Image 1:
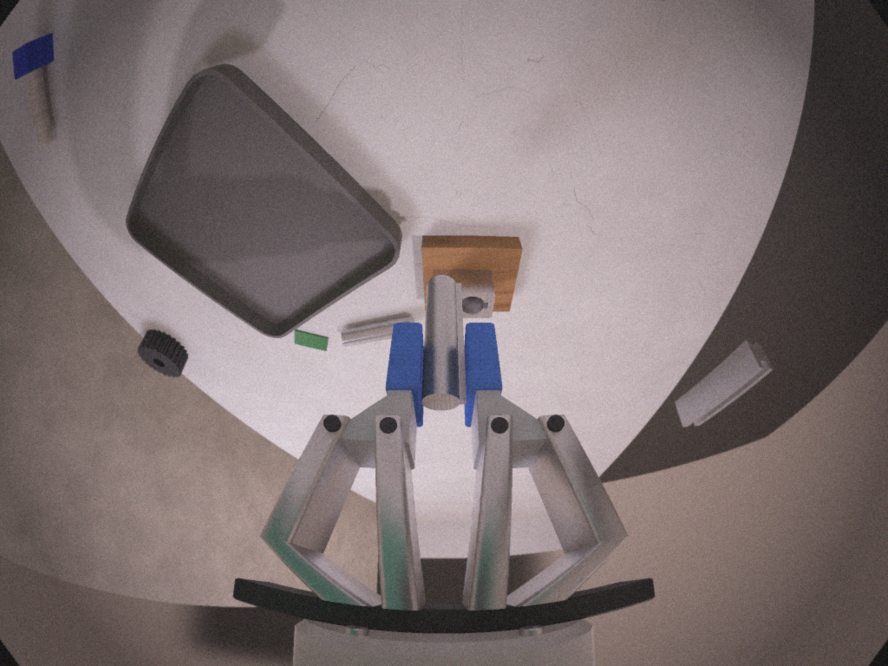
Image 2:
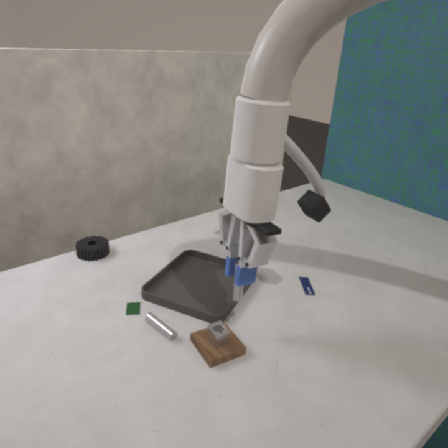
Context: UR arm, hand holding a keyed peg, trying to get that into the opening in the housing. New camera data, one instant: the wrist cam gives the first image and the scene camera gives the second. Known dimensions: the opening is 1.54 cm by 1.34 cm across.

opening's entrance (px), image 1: (471,306)
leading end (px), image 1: (441,285)
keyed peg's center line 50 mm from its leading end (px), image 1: (440,394)
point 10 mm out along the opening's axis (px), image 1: (473,320)
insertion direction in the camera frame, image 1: [0.00, -0.78, 0.63]
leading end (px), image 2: (237,298)
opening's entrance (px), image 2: (218,328)
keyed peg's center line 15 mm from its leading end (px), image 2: (238,288)
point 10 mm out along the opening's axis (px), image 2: (218,321)
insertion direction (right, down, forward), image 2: [-0.05, 0.90, 0.43]
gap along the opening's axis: 22.1 mm
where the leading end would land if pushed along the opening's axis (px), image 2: (236,312)
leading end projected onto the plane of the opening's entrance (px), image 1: (441,253)

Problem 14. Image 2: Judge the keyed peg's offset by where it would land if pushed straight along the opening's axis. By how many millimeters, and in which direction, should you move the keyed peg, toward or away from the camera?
32.6 mm toward the camera

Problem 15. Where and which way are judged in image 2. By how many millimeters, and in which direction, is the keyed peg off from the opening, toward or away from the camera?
32.6 mm away from the camera

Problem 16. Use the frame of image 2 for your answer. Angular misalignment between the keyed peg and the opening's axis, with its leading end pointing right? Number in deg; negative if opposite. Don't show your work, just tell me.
0

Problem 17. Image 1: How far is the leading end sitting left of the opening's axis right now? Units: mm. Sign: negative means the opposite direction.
13.7

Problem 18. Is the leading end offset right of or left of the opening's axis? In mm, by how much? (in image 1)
left, 13.7 mm
